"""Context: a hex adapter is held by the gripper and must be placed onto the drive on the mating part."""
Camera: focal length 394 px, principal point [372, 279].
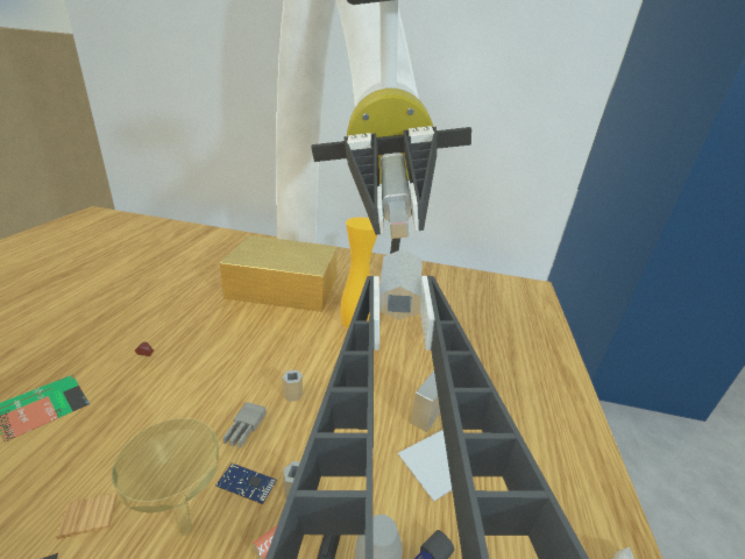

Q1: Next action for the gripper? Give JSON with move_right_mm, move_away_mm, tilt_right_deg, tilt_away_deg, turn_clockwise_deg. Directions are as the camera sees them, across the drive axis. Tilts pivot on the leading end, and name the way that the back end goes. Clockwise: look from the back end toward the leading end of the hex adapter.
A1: {"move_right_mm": 0.4, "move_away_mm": -1.9, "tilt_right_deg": 6, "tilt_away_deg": -5, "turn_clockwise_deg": -6}
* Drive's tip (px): [399, 230]
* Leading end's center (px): [402, 265]
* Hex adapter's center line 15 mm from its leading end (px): [400, 287]
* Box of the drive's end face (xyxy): [391, 223, 407, 238]
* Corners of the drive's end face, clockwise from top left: [391, 224], [406, 223], [407, 236], [392, 238]
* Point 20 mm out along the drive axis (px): [401, 251]
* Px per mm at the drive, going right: 1.9
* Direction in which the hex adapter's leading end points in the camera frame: [0.11, -0.66, 0.74]
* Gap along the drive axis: 28.9 mm
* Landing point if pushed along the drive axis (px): [399, 234]
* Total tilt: 8°
